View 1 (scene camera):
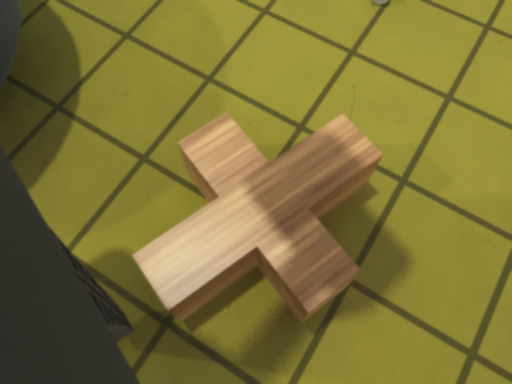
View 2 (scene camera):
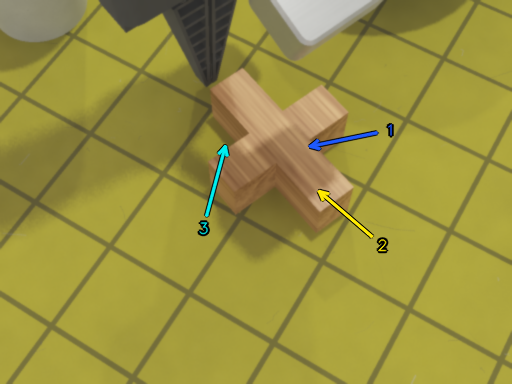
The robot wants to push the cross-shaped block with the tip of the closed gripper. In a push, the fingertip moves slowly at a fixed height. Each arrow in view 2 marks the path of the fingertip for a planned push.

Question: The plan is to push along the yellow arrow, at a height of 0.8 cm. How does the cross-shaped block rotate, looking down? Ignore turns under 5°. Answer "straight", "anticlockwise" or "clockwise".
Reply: straight
